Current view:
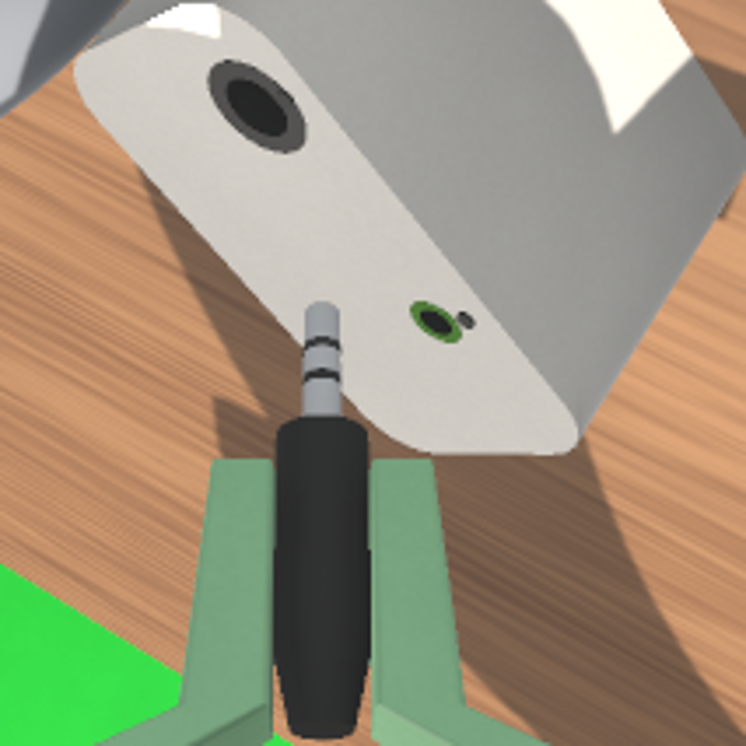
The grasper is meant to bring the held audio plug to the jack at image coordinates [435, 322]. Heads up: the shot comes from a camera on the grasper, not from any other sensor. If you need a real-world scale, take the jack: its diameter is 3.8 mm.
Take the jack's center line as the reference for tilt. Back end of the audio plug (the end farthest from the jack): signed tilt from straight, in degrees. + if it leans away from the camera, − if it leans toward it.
-11°
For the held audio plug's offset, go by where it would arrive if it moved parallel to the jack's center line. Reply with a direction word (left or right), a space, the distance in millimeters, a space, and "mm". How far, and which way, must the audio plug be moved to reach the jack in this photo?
right 9.9 mm
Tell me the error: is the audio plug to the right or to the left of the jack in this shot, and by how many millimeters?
To the left, 9.9 millimeters
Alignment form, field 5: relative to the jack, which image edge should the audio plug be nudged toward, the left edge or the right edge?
Right edge
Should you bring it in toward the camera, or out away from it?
Out away from it
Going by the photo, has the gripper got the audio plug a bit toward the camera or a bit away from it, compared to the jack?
A bit toward the camera, 3.7 mm.
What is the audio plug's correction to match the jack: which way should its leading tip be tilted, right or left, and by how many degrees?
Right, 30 degrees
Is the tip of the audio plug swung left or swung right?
It's swung left.
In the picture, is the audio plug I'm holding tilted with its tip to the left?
Yes
